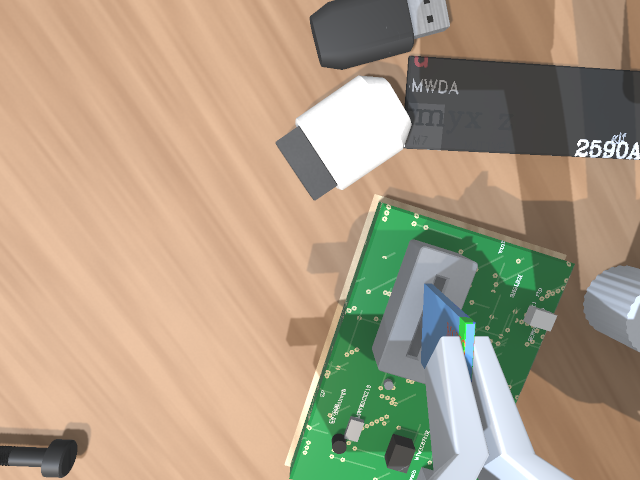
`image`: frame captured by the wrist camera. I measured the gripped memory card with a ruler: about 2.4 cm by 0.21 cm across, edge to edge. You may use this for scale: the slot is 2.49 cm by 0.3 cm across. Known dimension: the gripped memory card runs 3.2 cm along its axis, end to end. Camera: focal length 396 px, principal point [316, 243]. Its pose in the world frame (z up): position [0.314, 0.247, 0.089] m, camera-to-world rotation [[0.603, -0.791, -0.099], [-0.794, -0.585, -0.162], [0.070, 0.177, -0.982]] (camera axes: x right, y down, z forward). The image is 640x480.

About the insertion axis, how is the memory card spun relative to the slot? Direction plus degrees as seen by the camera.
CCW 17.4°
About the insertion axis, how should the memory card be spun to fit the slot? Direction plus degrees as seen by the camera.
CW 17.4°
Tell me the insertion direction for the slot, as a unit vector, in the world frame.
[0.02, -0.07, -1.00]
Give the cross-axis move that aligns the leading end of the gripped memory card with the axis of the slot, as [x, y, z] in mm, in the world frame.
[1.5, 0.6, 0.0]
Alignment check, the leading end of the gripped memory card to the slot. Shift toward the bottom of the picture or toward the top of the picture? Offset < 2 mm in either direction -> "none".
none
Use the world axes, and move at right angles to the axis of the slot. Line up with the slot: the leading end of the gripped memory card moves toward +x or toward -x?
+x
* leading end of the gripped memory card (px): [425, 323]
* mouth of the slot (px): [427, 318]
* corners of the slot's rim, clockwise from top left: [437, 276], [447, 279], [417, 358], [408, 355]
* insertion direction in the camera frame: [0.00, -0.16, 0.99]
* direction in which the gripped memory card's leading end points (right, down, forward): [0.00, -0.16, 0.99]
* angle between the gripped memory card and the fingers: 40.8°
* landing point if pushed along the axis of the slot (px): [425, 323]
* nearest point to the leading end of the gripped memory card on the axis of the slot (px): [427, 318]
